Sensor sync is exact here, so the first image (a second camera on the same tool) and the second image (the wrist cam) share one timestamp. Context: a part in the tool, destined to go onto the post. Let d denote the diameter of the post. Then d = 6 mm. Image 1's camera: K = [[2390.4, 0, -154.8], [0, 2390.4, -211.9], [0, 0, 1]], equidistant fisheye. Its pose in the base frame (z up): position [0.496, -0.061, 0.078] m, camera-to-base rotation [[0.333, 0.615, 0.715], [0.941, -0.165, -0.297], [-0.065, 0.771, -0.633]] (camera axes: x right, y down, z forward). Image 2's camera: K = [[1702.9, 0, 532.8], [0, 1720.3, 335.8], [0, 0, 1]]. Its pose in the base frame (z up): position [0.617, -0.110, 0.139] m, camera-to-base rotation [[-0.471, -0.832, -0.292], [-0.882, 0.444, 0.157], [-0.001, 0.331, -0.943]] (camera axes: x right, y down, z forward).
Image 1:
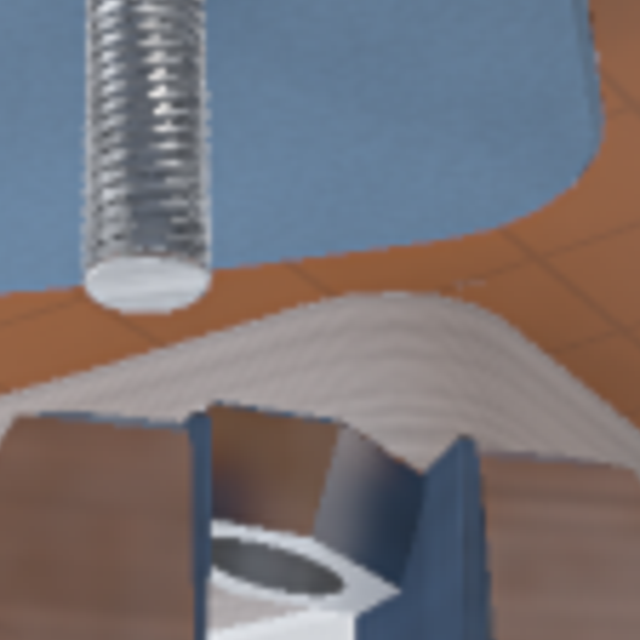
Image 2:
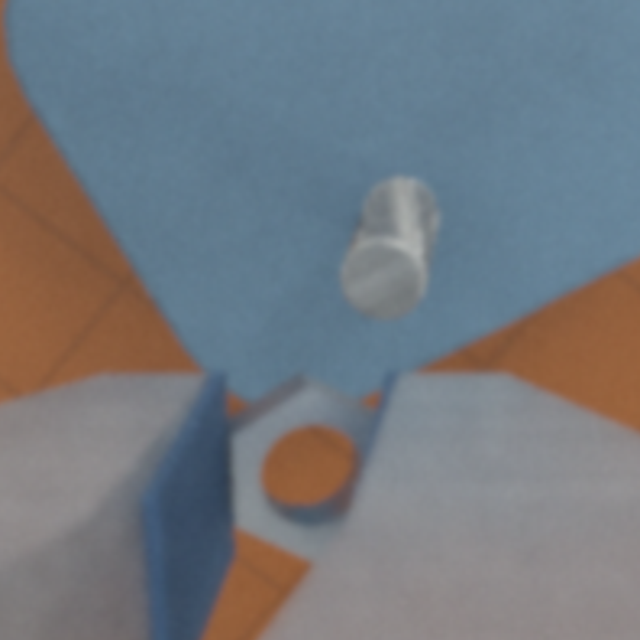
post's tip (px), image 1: [146, 285]
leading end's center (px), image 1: [301, 452]
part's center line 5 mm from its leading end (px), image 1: [268, 565]
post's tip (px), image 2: [383, 280]
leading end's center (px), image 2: [302, 456]
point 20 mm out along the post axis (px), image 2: [354, 385]
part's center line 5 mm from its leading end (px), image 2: [312, 475]
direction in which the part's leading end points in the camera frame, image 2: [-0.25, -0.17, 0.95]
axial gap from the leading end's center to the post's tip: 11.4 mm
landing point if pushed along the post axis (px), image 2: [323, 391]
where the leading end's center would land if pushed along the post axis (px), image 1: [293, 211]
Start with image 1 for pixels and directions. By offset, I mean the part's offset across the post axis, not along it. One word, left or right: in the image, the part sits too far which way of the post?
right
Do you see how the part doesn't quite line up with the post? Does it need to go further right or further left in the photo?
It needs to go further left.
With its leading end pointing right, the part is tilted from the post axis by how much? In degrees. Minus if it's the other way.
17
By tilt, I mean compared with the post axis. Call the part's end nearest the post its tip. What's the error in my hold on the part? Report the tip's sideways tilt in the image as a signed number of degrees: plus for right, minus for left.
17°
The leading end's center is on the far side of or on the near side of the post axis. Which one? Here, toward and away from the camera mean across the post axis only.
near side
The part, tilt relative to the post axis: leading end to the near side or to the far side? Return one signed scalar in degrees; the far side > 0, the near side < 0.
-5
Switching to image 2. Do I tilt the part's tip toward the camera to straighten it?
Yes.
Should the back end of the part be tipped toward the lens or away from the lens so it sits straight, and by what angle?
Away from the lens, 13°
